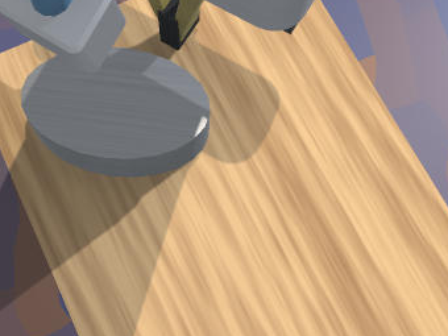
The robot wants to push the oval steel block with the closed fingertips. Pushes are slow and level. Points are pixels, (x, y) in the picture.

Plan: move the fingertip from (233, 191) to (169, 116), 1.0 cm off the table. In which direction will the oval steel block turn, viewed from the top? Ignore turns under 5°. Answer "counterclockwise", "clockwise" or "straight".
counterclockwise
